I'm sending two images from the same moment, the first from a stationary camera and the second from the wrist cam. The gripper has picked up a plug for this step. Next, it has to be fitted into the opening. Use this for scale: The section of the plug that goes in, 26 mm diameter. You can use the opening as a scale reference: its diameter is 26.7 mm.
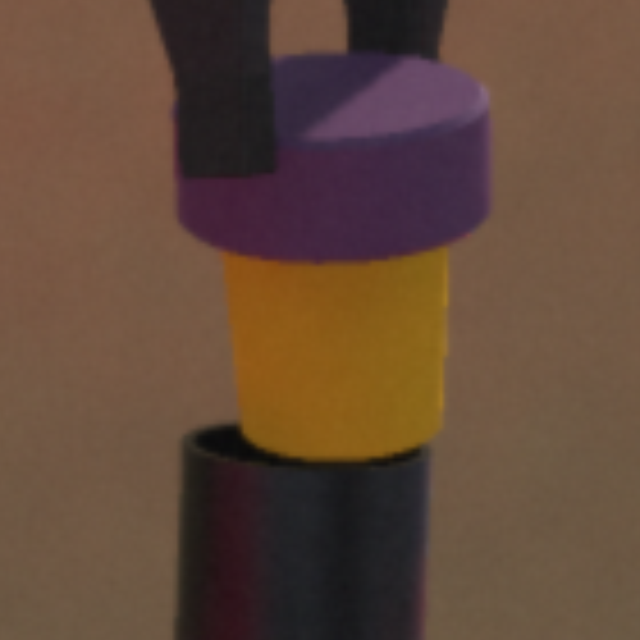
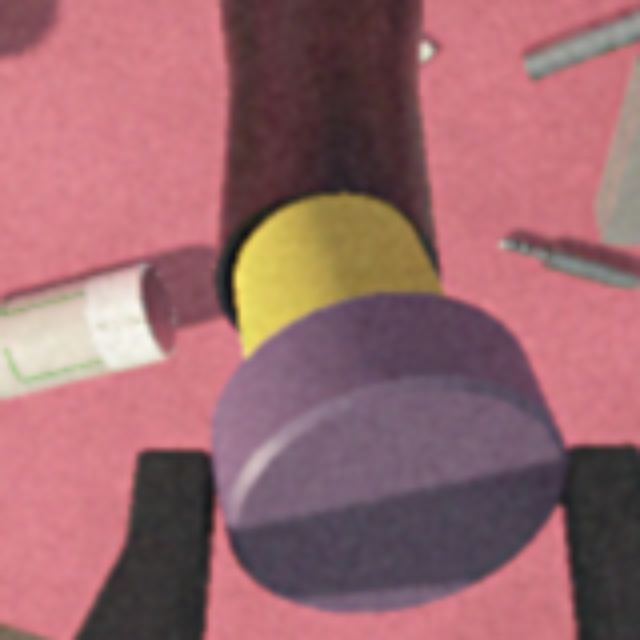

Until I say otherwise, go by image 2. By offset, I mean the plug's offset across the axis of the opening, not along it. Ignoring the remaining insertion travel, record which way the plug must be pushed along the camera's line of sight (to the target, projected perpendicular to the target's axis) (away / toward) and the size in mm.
Away, 4 mm
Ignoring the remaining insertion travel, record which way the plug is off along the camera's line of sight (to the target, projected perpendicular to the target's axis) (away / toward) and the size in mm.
Toward, 4 mm
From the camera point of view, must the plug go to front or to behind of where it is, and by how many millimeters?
To behind, 4 mm
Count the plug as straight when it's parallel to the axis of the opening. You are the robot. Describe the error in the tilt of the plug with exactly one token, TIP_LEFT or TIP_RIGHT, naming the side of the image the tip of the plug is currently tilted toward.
TIP_LEFT
